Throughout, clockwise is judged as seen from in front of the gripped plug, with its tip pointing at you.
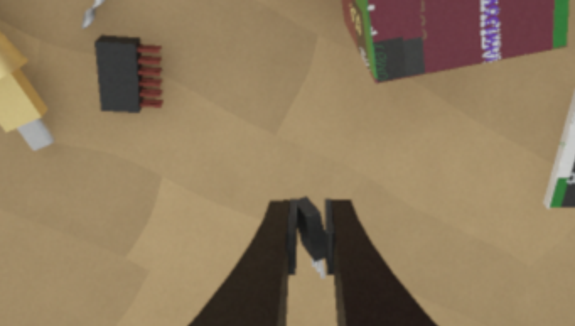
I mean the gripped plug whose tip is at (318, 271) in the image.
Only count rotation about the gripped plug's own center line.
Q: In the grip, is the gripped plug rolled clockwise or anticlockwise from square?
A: Clockwise

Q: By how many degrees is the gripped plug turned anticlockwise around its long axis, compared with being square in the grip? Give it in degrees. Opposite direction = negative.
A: -20
